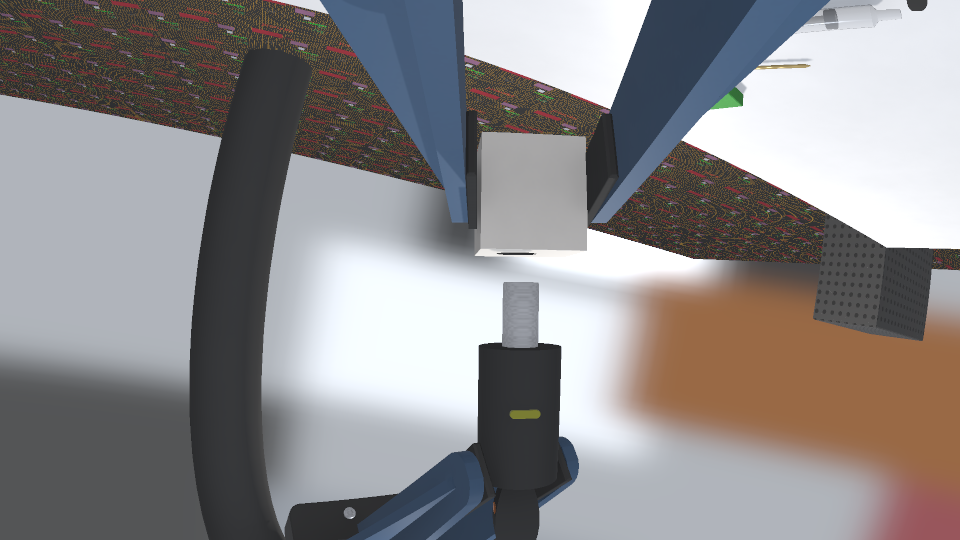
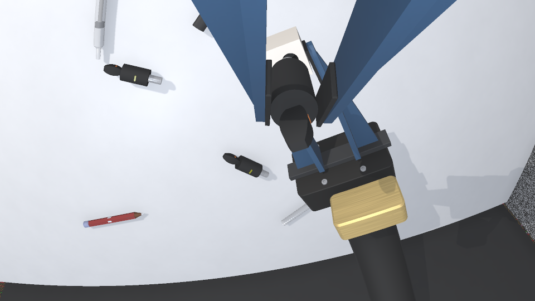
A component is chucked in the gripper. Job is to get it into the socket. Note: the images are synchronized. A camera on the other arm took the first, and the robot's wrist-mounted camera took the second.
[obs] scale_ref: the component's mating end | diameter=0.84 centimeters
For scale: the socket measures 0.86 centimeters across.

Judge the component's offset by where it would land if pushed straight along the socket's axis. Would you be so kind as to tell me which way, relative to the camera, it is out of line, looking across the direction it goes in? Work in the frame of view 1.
Away from the camera

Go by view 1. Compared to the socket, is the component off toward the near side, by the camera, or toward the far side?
Toward the far side, 2 mm.

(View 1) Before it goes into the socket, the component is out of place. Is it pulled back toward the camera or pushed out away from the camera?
Pushed out

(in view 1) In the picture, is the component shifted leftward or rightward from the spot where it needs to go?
It's shifted rightward.

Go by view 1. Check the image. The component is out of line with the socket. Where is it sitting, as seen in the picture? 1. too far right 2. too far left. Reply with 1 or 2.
1
